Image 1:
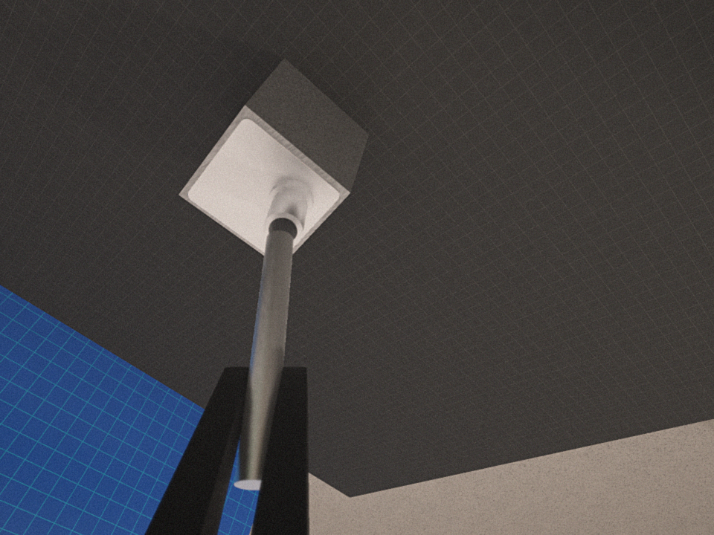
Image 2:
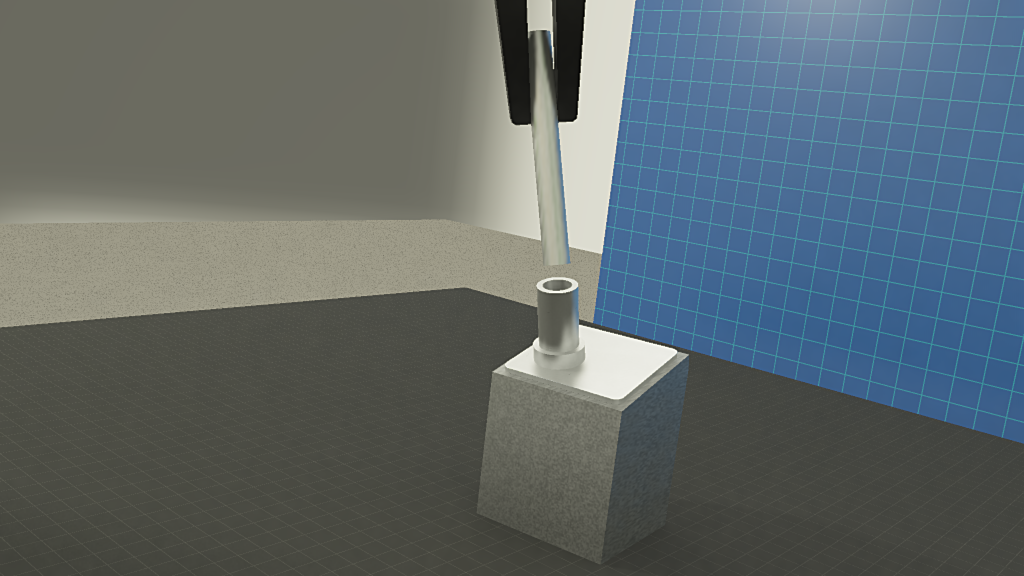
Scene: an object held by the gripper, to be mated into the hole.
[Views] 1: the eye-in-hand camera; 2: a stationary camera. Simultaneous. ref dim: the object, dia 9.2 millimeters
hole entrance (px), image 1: x=282, y=230
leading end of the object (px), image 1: x=280, y=239
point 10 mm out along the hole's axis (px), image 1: x=279, y=243
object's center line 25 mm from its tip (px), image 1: x=273, y=299
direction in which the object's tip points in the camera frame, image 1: [-0.01, -0.78, 0.63]
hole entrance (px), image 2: x=557, y=285
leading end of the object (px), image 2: x=556, y=264
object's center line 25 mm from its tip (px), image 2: x=550, y=191
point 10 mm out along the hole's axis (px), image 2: x=556, y=257
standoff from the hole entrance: 7.7 mm
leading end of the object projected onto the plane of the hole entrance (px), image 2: x=557, y=285
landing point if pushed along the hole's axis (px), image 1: x=282, y=229
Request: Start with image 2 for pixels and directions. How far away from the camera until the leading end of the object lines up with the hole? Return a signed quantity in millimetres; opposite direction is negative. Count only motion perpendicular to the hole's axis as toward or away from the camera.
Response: 0.4
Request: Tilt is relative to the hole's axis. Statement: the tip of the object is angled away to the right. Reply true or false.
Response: true
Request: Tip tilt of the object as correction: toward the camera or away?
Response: As correction, the tip should be tilted 20° away from the camera.
